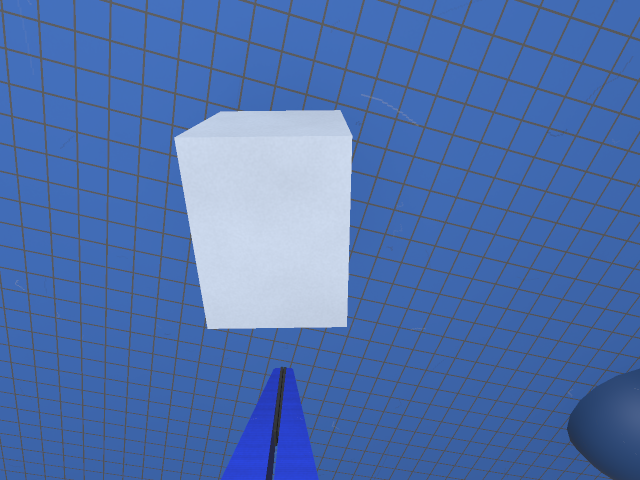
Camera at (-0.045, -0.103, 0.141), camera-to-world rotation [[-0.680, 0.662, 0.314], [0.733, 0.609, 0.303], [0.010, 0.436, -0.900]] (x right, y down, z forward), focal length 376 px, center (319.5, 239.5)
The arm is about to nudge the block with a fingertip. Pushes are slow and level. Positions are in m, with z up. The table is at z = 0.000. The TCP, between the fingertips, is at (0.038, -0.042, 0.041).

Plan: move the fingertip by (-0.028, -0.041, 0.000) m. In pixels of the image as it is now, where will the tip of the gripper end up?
(242, 254)

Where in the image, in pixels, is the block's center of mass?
(279, 211)

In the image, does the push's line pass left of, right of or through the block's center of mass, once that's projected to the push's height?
Left of it

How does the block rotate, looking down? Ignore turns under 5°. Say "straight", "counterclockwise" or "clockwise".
clockwise
